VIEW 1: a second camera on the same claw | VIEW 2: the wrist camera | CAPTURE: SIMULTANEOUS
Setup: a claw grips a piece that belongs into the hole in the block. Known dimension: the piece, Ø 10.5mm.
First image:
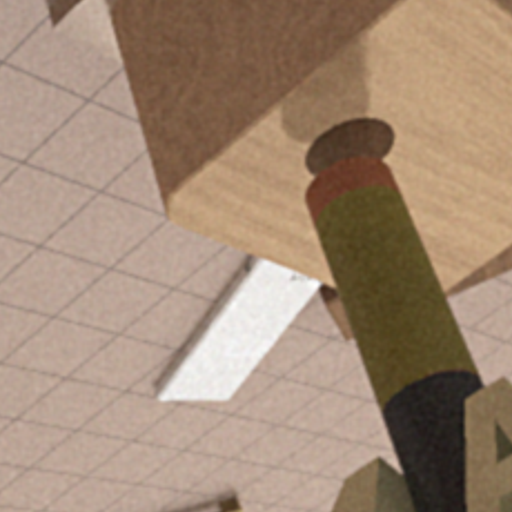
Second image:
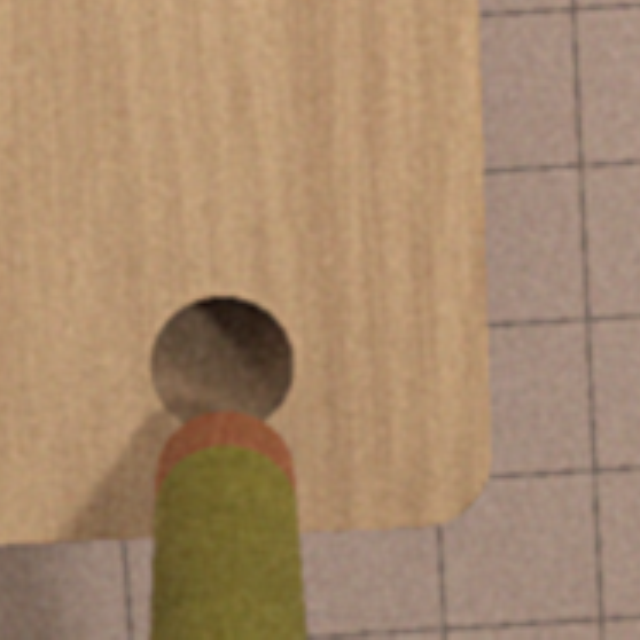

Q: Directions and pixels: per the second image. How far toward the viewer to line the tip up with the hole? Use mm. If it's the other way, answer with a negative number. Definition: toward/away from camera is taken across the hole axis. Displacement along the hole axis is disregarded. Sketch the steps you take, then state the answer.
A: The second image: tip at (225, 472), hole at (222, 365)
The first image: tip at (347, 185), hole at (350, 149)
Let g be the gap along the axis, d the offset away from the second image's camera, and s the offset to the right in the second image
s ≈ 0.1 mm
In the second image it looks 7.5 mm out along the axis: 0.47 g + 0.88 d = 7.5
In the first image it looks 3.6 mm out along the axis: 0.81 g - 0.53 d + 0.23 s = 3.6
Solving: g = 7.4 mm, d = 4.6 mm
Final answer: 4.6
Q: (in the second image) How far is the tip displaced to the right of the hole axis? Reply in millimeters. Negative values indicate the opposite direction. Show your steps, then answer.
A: Tip at (225, 472), hole at (222, 365)
Gap along the axis ≈ 7.4 mm
Pushed straight in, it lands at (224, 419)
Its miss has a component of 0.9 px to the right
Scale that way ≈ 12.58 px/mm
Offset = 0.9 / 12.58 = 0.1 mm
Final answer: 0.1
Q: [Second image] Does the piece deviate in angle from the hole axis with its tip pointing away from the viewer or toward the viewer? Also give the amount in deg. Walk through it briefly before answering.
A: If it were straight, the piece would be seen about 31° from end-on
It's seen about 34° from end-on
Its tail end leans 34 - 31 = 3° away from the viewer, so its tip points toward the viewer
Final answer: 3° toward
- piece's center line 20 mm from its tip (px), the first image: (406, 332)
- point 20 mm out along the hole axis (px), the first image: (409, 286)
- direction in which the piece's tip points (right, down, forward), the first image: [-0.26, -0.69, 0.68]
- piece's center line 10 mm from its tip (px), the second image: (226, 560)
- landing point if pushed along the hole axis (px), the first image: (327, 137)
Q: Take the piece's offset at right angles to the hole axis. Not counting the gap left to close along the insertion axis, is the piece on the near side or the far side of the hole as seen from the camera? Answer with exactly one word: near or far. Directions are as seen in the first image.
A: near
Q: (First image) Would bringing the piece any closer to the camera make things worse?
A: Yes
